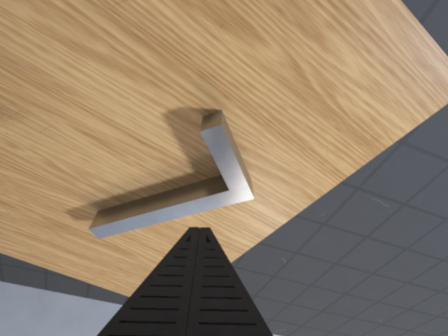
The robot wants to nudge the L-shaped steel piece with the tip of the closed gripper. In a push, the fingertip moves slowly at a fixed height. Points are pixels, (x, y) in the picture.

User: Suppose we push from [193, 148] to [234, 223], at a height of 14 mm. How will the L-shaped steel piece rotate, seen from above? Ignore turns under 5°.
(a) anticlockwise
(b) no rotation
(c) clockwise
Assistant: c
